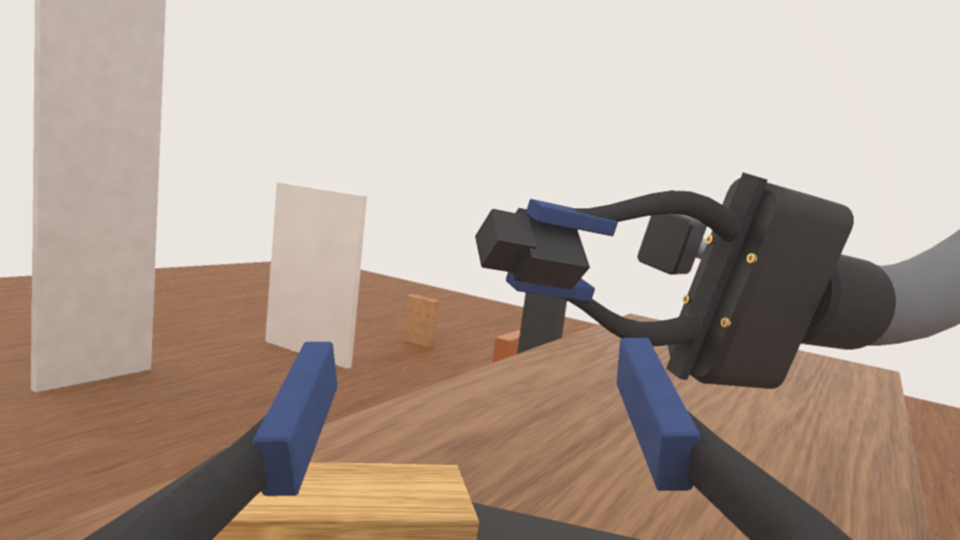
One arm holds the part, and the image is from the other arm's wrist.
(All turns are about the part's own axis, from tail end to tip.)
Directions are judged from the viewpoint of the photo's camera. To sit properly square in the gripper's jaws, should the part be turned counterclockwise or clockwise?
counterclockwise
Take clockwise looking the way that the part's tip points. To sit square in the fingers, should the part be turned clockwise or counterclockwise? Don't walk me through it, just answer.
clockwise
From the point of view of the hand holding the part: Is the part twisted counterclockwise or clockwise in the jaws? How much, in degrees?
counterclockwise, 32 deg
